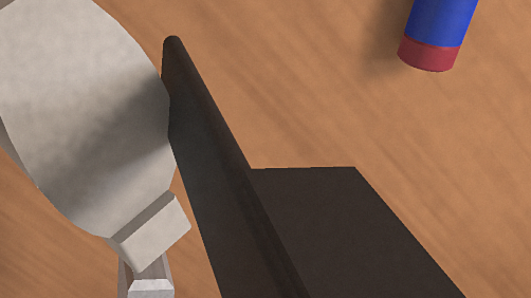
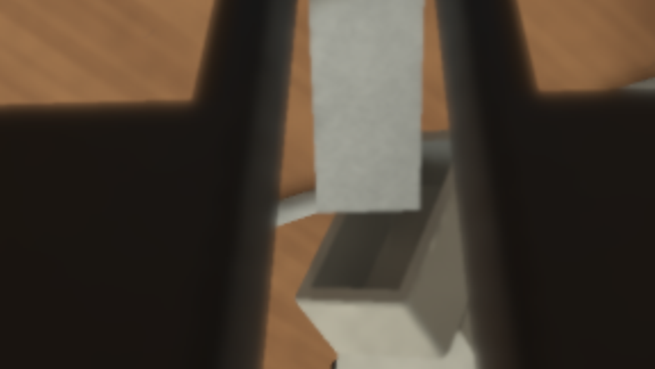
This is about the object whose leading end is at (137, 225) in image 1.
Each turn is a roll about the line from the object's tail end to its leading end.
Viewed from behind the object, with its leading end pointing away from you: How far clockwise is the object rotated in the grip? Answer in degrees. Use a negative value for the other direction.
-26
